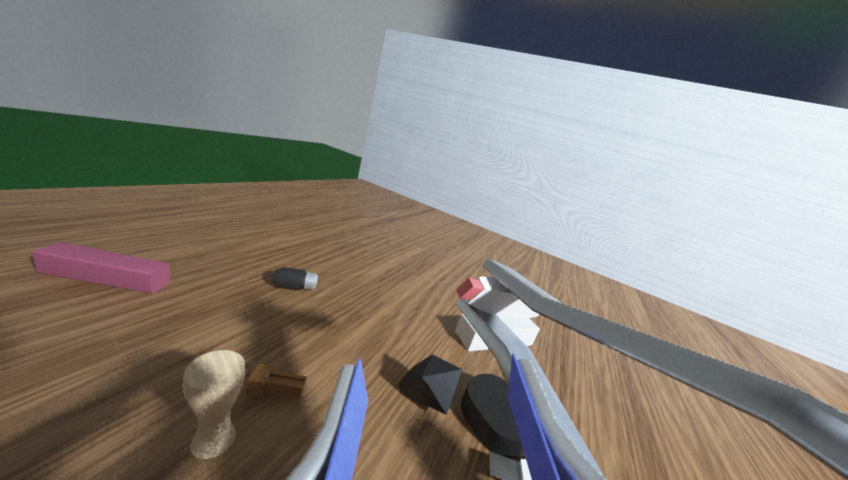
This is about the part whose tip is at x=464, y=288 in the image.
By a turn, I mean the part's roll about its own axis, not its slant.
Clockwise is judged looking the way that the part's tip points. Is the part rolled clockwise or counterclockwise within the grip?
counterclockwise
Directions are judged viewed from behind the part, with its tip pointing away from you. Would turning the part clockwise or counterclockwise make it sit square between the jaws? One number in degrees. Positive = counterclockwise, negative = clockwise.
-17
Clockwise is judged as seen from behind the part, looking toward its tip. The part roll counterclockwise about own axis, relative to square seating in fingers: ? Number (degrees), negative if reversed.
17
